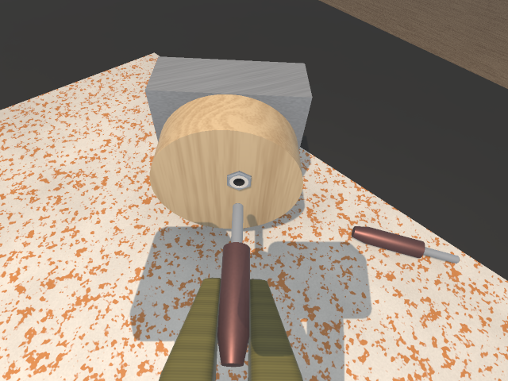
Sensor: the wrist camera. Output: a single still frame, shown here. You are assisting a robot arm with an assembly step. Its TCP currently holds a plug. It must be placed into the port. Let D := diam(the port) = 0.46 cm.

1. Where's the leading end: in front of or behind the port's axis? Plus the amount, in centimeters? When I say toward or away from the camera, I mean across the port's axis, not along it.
0.08 cm behind
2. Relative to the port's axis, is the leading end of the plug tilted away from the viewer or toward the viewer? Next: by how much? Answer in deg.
0.0°
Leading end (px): (238, 205)
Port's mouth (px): (239, 182)
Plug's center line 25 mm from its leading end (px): (235, 268)
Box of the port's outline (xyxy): [233, 178, 244, 185]
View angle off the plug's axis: 54.1°
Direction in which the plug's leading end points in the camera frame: [0.01, -0.78, 0.63]
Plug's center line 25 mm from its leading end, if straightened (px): (235, 268)
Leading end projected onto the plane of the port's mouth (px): (238, 183)
